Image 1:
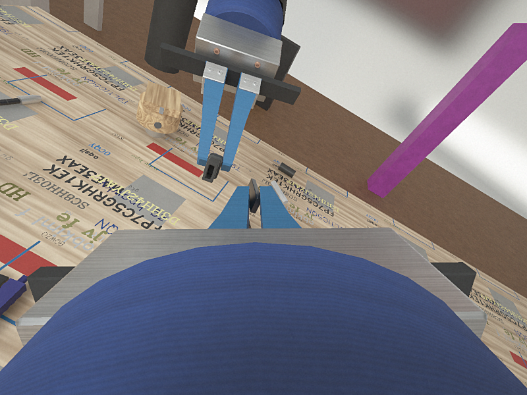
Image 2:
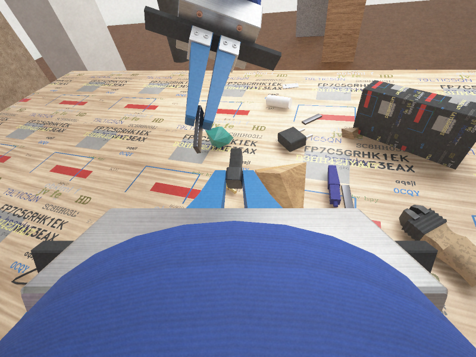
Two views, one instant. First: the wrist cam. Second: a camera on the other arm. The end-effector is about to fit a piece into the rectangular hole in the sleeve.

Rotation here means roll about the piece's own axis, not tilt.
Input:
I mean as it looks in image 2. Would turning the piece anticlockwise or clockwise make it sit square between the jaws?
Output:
clockwise
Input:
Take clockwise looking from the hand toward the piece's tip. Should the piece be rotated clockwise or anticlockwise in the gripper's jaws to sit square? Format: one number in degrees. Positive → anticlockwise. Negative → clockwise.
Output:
+26
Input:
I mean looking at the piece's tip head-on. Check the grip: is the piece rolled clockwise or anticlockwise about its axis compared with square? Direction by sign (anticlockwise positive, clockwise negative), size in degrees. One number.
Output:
+26
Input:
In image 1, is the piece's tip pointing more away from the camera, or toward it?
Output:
away
